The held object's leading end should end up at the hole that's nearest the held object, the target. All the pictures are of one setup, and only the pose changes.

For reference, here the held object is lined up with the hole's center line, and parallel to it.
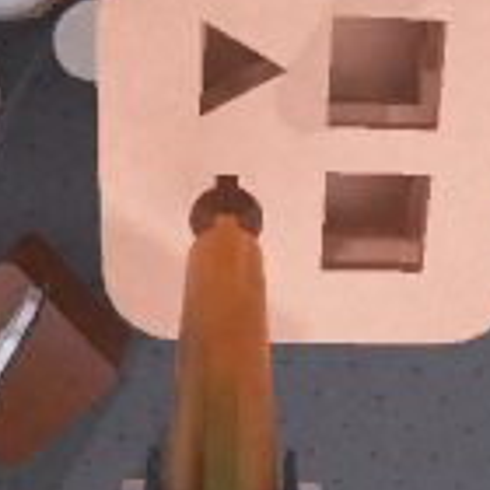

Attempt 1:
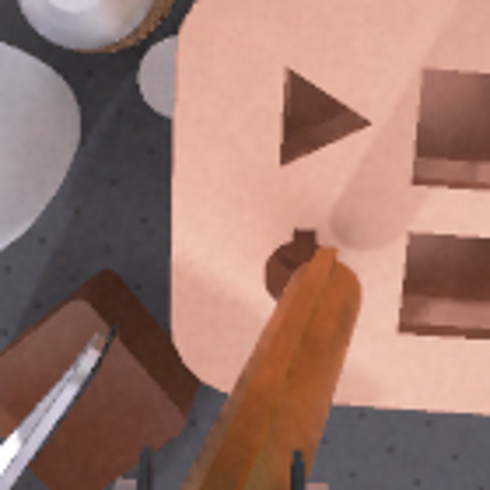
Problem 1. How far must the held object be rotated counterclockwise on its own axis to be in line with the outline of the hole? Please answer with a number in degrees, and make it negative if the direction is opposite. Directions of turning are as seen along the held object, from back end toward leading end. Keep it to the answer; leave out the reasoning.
-0.3
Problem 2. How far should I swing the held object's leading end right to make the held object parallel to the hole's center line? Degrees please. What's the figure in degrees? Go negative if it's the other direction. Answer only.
-7.3
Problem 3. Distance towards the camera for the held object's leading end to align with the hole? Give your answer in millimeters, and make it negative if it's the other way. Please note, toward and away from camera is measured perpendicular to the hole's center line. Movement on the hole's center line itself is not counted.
-1.0
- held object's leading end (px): [324, 294]
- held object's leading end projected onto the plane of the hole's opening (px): [326, 273]
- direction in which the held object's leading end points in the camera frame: [0.21, -0.29, 0.93]
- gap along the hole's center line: 11.3 mm
